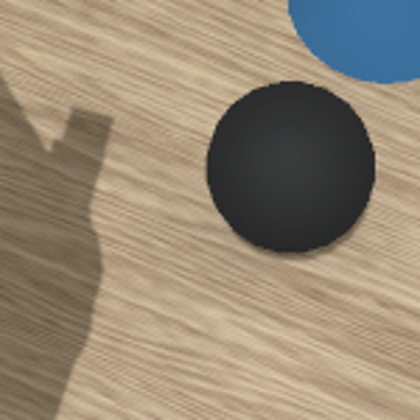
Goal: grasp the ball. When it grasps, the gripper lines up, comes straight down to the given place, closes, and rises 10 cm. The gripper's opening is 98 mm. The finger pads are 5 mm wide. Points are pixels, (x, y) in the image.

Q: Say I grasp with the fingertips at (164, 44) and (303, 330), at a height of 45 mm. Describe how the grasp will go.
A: It slips out as the fingers close.
